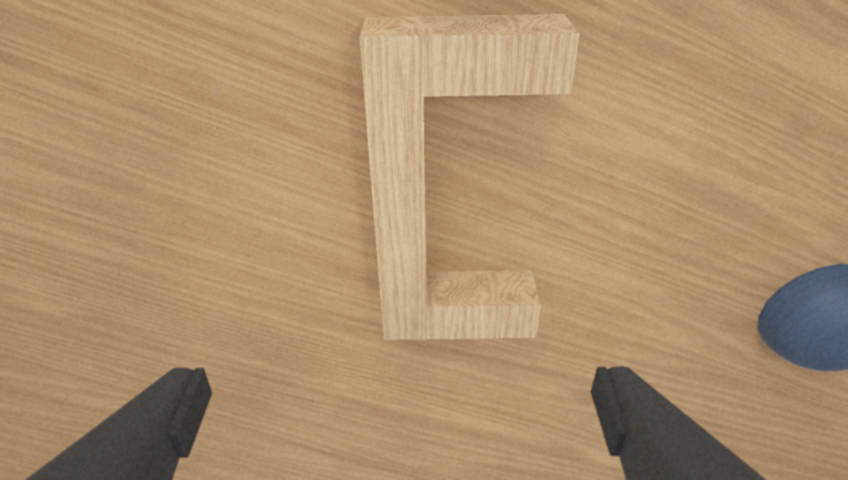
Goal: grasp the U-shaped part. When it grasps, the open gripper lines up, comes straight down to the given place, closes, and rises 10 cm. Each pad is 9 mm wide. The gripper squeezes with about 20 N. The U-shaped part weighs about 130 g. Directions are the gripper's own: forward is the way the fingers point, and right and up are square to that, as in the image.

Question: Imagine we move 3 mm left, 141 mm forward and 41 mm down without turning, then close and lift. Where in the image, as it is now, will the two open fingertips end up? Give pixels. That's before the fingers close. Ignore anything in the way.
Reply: [312, 204] and [497, 203]

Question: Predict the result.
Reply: It's held firmly, and lifts cleanly.

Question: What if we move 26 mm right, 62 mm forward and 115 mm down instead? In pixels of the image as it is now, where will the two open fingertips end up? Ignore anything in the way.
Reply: [367, 443] and [569, 442]

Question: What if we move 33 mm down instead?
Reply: [237, 463] and [570, 462]
